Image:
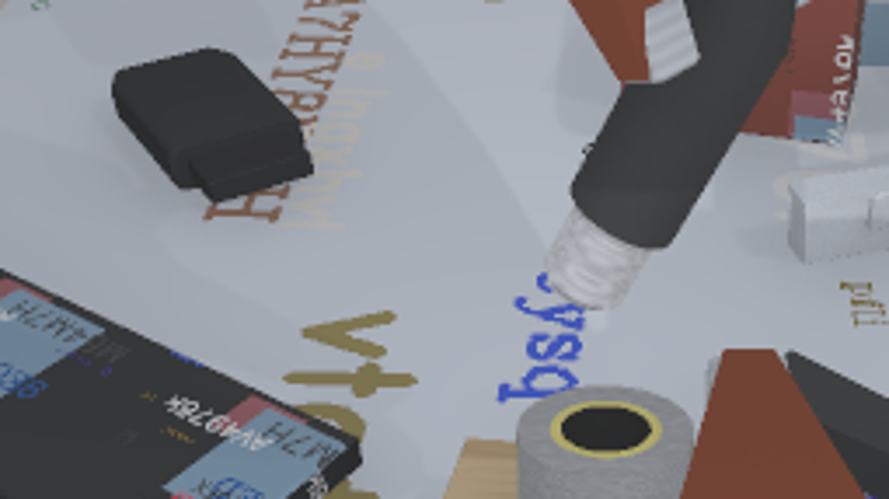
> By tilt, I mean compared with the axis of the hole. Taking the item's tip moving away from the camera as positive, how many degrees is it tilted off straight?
7°
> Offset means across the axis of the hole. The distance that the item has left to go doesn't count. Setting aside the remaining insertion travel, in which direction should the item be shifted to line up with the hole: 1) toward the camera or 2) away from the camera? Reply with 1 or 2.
1
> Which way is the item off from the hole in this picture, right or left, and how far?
Left, 4.2 mm
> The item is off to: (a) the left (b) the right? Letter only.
a
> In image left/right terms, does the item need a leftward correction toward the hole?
No
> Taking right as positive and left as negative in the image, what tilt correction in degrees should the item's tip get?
26°
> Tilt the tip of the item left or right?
Right
